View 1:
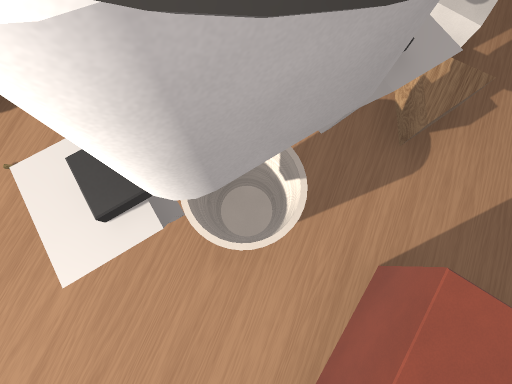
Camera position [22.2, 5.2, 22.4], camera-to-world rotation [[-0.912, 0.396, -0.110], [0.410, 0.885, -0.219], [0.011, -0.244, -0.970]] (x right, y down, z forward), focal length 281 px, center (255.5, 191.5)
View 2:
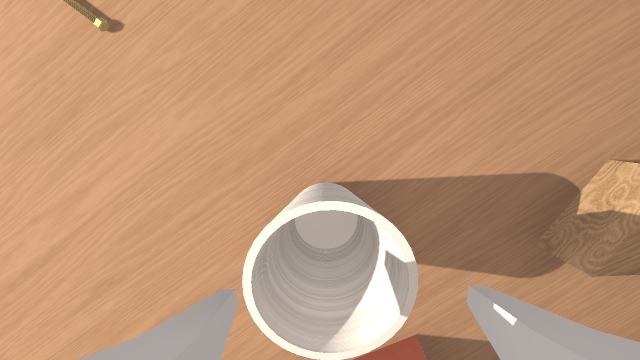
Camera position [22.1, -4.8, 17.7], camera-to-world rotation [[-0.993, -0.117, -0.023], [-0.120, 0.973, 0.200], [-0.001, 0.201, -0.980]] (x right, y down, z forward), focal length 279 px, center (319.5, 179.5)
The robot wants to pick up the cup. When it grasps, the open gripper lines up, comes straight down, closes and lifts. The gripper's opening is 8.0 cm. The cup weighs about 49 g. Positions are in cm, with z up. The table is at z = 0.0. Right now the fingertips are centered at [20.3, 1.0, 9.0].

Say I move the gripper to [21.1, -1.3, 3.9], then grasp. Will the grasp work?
Yes

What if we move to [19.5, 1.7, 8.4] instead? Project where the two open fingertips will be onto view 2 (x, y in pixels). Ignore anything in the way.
[261, 305] and [473, 302]

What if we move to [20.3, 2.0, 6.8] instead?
[250, 286] and [434, 283]

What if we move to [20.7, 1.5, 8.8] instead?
[227, 304] and [448, 300]
